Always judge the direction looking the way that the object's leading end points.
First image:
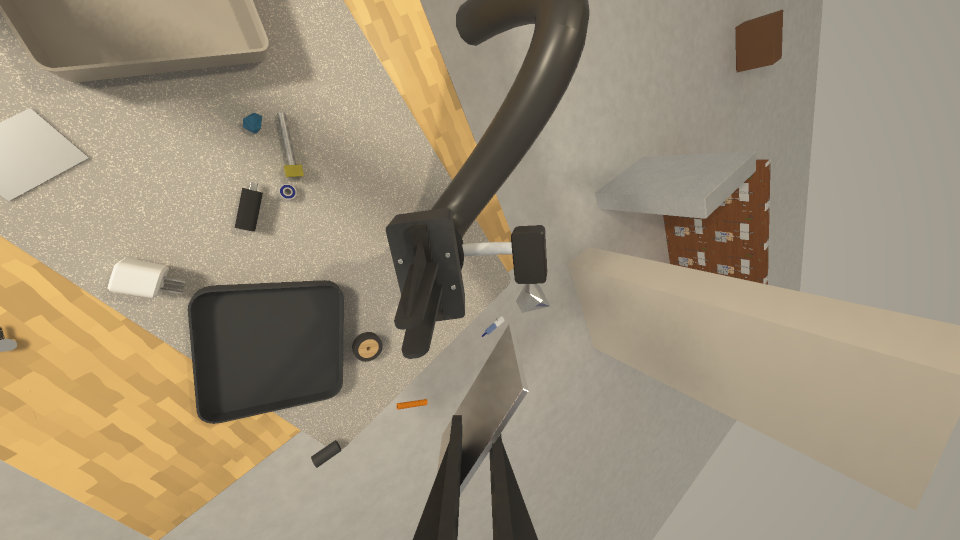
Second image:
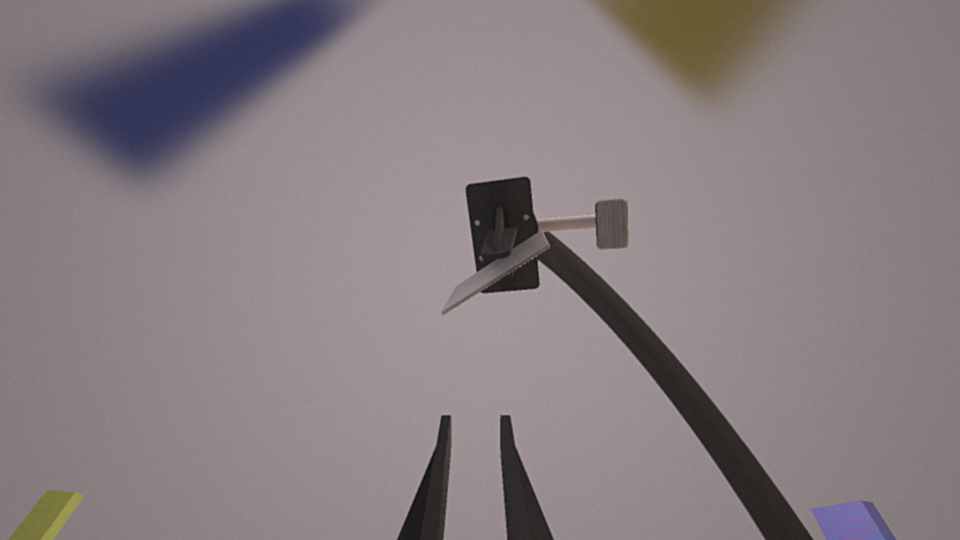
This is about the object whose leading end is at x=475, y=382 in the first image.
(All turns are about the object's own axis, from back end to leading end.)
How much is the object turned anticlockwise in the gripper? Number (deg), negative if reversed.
-27.7
